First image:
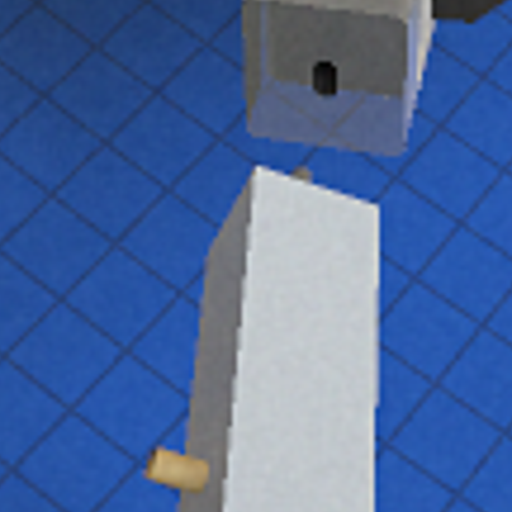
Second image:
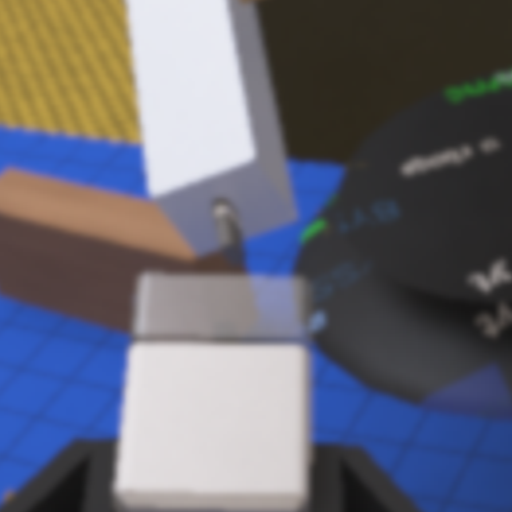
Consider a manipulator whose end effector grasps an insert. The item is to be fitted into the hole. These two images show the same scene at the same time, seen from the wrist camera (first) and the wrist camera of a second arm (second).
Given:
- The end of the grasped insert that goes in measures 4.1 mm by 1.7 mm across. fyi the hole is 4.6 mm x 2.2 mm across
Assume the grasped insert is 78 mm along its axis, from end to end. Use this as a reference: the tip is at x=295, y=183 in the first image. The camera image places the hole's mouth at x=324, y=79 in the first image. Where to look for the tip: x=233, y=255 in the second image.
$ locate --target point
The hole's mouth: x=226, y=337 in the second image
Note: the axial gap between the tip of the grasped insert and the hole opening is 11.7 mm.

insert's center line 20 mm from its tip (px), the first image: x=284, y=350
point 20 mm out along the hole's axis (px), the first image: x=277, y=238
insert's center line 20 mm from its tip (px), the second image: x=209, y=109
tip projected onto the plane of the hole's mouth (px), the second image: x=228, y=348
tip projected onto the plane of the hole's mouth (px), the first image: x=322, y=92

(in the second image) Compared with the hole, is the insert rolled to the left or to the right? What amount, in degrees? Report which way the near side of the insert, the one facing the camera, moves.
Hard to tell from this view: somewhere between 37 degrees left and 3 degrees left. A closer look or another angle would help.

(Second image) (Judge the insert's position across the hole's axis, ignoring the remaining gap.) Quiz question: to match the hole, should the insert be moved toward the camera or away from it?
Toward it

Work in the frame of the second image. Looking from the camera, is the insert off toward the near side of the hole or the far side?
Far side

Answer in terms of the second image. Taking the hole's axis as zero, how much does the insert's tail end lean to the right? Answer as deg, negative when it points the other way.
-10

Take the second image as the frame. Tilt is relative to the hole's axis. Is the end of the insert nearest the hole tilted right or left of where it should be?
right

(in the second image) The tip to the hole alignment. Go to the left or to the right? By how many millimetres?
0.3 mm left

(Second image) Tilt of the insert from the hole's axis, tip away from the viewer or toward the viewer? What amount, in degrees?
3 degrees away

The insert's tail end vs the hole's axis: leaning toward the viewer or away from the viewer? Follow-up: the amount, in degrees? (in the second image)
3 degrees toward

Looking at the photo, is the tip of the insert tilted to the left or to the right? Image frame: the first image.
To the left.

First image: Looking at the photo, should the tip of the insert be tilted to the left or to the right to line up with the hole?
To the right.
